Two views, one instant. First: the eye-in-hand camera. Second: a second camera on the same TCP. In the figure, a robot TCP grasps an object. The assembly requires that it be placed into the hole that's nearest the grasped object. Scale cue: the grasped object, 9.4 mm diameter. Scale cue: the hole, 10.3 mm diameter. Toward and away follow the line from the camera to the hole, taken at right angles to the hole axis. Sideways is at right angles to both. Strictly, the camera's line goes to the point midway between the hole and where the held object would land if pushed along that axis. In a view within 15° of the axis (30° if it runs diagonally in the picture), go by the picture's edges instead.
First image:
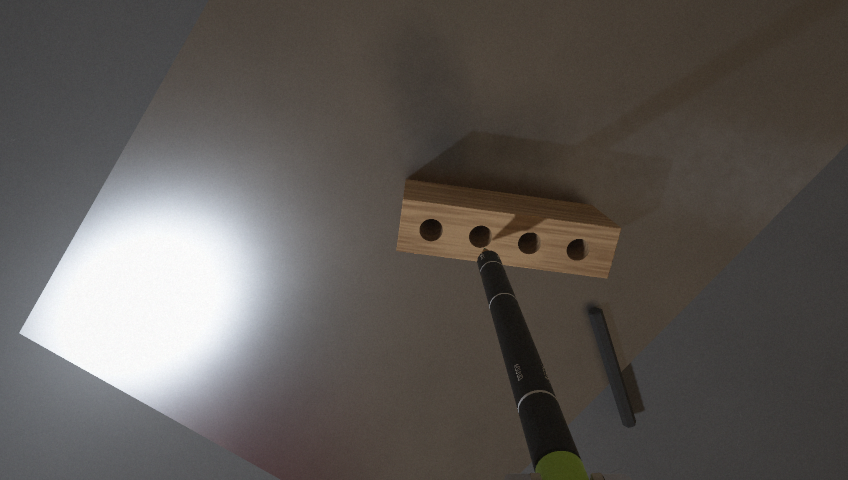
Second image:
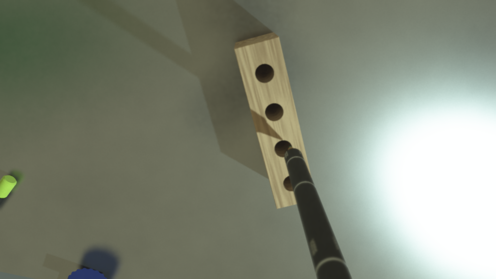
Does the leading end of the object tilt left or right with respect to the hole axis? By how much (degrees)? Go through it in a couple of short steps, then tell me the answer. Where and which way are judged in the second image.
Leading end at [290, 147]
50 mm back along its center line: [302, 184]
If it were straight, that would be at [302, 183]
The difference has a component of 0.0 px right
At about 2.31 px/mm, that's 0.0 / 2.31 = 0.0 mm
Its tail end leans asin(0.0 / 50) = 0° that way
=> 0°
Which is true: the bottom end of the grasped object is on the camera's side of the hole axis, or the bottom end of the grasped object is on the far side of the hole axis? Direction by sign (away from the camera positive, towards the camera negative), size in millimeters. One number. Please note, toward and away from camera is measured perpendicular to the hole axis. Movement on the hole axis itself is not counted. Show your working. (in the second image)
The second image: leading end at [290, 147], hole at [283, 148]
The first image: leading end at [484, 249], hole at [480, 236]
Let g be the gap along the axis, d the offset away from the second image's camera, and s the offset to the right in the second image
s ≈ 3.9 mm
In the second image it looks 0.0 mm out along the axis: 0.34 g + 0.94 d - 0.02 s = 0.0
In the first image it looks 5.6 mm out along the axis: 0.33 g - 0.41 d + 0.85 s = 5.6
Solving: g = 4.8 mm, d = -1.7 mm
=> -1.7
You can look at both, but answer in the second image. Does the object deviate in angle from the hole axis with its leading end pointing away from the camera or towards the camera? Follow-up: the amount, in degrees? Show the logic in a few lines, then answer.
Leading end at [290, 147]
50 mm back along its center line: [302, 184]
If it were straight, that would be at [302, 183]
The difference has a component of 0.9 px away from the camera
At about 2.09 px/mm, that's 0.9 / 2.09 = 0.4 mm
Its tail end leans asin(0.4 / 50) = 0° that way
=> 0°
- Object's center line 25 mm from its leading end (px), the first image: [491, 270]
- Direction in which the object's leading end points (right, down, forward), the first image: [0.00, -0.31, 0.95]
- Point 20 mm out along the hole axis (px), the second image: [286, 161]
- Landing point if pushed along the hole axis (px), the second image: [289, 144]
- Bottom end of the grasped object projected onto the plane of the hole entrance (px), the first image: [483, 245]
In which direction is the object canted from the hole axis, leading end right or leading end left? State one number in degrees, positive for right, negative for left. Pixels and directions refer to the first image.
0
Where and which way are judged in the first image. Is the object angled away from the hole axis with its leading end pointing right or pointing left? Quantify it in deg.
0°
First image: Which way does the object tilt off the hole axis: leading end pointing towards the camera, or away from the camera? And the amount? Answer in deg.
0°
